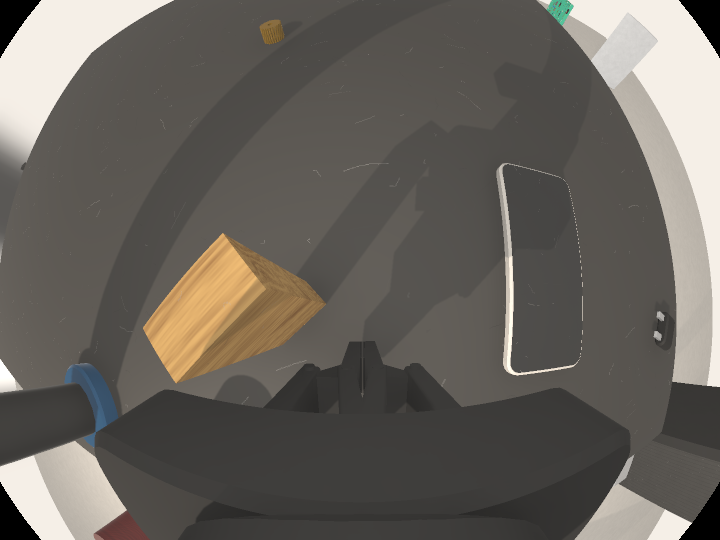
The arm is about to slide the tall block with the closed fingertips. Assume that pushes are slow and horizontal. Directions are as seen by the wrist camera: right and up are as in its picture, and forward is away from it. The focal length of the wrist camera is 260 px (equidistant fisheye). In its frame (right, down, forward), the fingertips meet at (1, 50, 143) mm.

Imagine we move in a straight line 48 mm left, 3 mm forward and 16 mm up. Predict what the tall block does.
It slides, and turns clockwise by about 45° (seen from above).

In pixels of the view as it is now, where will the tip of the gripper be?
(281, 327)

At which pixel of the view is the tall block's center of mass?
(264, 313)

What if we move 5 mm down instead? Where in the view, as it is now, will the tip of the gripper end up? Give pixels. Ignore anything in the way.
(361, 365)
